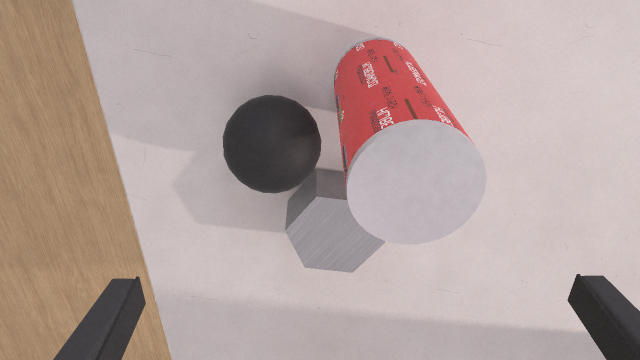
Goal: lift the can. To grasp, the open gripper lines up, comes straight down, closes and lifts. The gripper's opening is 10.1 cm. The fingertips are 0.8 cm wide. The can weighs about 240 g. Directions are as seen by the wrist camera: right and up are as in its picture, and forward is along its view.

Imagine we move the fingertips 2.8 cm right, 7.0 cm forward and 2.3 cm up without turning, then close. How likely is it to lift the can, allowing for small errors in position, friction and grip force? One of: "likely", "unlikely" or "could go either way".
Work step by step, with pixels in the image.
Open fingertips: (286, 188) and (546, 187)
Their height above the table: 13.1 cm
Way in: clear.
The fingers overlap it by 0.3 cm from their tips.
Width at the pads: 5.2 cm
Once gripped, the pads press on it head-on.
Weight: about 240 g
Center of mass: (390, 121), 0.2 cm horizontally from the middle of where it's gripped
The pads can hold that.
Answer: likely

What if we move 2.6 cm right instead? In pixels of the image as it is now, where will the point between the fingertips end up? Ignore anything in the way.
(467, 288)

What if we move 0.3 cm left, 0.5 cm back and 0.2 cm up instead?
(344, 284)

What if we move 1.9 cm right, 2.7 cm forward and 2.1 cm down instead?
(413, 337)
